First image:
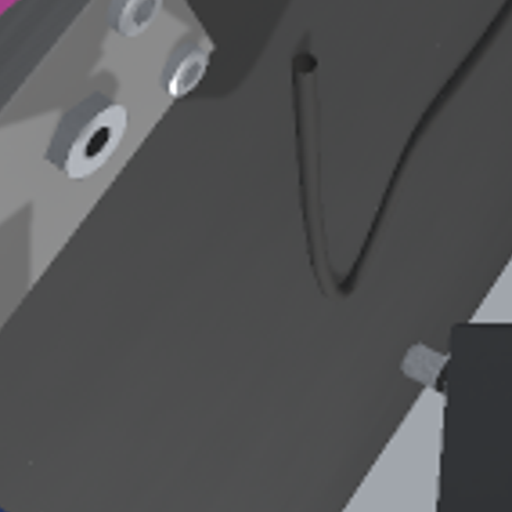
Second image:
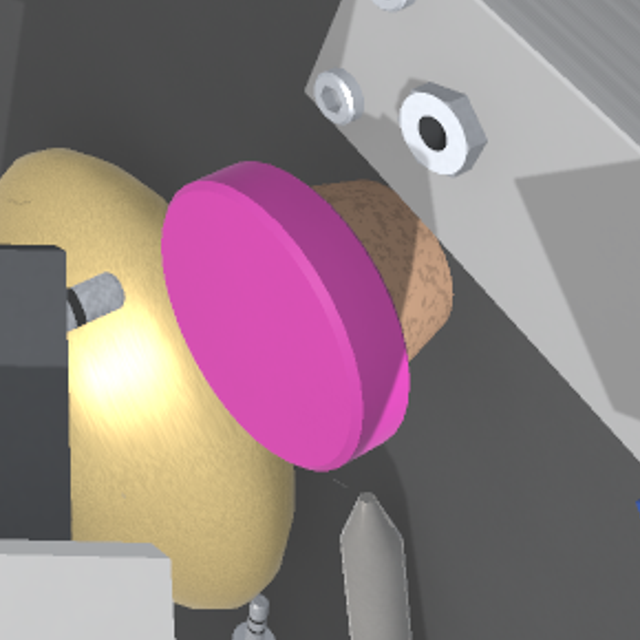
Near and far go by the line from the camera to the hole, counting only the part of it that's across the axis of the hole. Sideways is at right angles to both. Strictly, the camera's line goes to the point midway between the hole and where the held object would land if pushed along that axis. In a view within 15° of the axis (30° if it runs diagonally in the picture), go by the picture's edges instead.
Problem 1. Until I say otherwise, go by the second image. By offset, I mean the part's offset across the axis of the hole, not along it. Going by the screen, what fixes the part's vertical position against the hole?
Bring it higher
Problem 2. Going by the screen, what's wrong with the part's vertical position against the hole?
It's low
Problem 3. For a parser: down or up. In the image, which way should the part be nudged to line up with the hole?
up
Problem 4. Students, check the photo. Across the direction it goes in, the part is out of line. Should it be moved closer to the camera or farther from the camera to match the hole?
Farther
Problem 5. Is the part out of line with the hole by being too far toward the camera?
Yes
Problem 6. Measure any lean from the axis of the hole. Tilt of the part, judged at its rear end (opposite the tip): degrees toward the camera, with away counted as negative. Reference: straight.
-10°
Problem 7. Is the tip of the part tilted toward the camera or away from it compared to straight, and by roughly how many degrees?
Toward the camera, 10°
